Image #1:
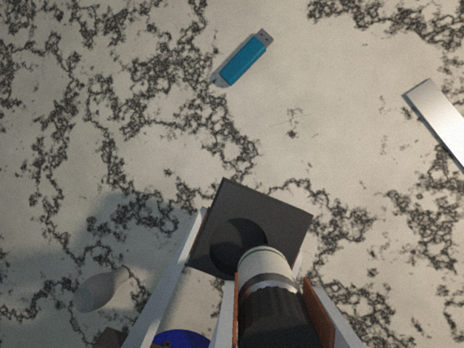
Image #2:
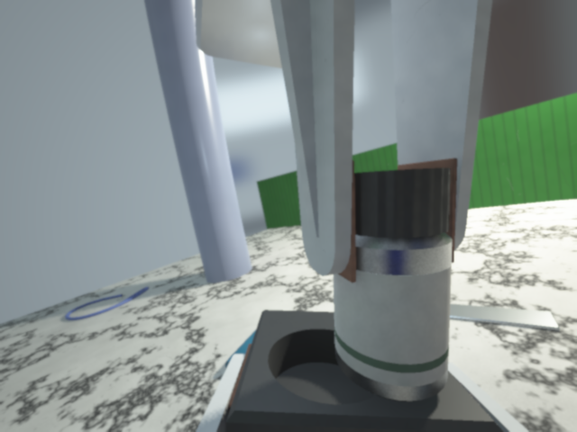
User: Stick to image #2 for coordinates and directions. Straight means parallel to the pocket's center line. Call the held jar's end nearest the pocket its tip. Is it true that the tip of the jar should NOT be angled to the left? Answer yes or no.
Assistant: no
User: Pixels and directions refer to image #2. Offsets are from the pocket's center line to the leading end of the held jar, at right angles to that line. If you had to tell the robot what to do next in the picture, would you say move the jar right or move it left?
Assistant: I'd say move it left.
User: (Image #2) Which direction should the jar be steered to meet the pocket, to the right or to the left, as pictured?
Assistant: It should be steered to the left.
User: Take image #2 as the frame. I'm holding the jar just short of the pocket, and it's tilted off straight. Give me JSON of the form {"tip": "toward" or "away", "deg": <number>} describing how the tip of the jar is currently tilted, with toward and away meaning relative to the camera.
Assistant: {"tip": "away", "deg": 5}
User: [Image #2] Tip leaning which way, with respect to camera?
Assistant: Away from the camera.
